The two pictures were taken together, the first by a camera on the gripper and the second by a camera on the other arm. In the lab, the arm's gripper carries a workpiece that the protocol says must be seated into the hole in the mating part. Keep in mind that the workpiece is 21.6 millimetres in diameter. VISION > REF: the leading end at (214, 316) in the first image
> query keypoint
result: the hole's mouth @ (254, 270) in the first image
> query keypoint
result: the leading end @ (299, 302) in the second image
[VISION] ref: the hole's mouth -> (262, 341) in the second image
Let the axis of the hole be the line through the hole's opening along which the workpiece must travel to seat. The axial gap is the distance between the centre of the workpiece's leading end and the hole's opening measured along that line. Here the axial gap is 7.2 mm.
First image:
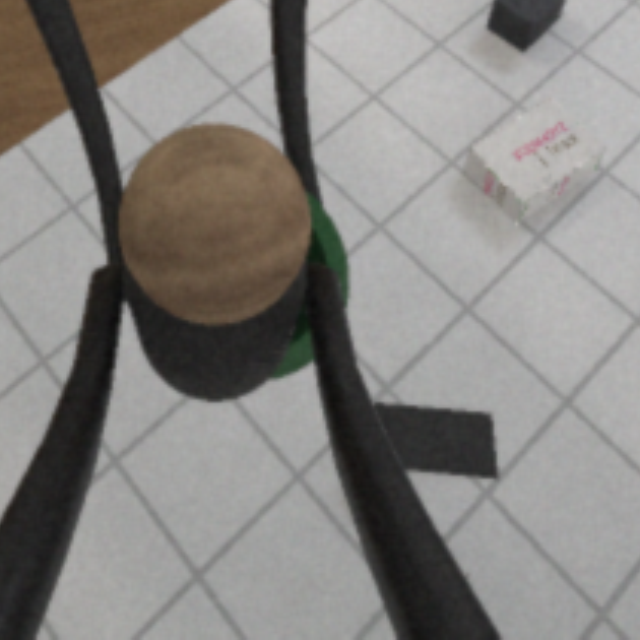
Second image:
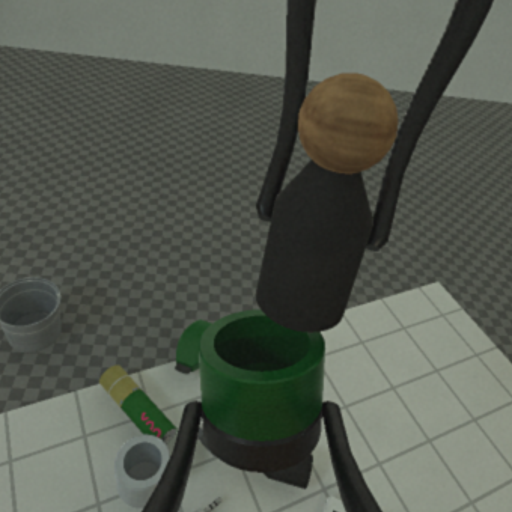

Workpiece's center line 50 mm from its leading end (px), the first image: (214, 205)
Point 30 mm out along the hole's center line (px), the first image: (312, 236)
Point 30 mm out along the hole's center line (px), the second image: (262, 221)
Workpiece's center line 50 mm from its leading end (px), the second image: (354, 98)
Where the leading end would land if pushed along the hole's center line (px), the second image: (298, 328)
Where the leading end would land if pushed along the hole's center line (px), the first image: (204, 321)
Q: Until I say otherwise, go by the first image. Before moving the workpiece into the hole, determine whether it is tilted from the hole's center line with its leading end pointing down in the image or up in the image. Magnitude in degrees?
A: Down, 6.1 degrees
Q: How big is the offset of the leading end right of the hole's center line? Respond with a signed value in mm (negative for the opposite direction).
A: -8
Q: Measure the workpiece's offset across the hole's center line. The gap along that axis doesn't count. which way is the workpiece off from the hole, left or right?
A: left
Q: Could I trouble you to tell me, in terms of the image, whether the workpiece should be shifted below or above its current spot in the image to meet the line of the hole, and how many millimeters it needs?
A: Above, 7 mm
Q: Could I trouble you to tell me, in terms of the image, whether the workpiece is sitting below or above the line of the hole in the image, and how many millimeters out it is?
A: Below, 7 mm
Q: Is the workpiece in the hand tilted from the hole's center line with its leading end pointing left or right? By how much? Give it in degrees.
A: Right, 11.6 degrees
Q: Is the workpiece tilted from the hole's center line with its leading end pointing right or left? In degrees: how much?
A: Right, 11.6 degrees
